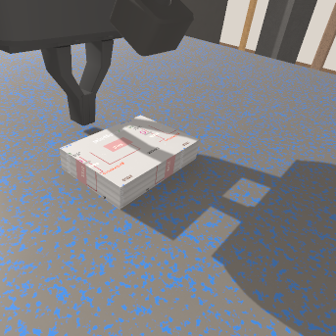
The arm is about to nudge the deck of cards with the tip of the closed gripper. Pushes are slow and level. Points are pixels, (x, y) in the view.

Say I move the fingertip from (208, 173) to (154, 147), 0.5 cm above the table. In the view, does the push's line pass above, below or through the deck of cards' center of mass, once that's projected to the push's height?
Above it

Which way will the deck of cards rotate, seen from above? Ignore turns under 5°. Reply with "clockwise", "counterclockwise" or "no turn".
counterclockwise
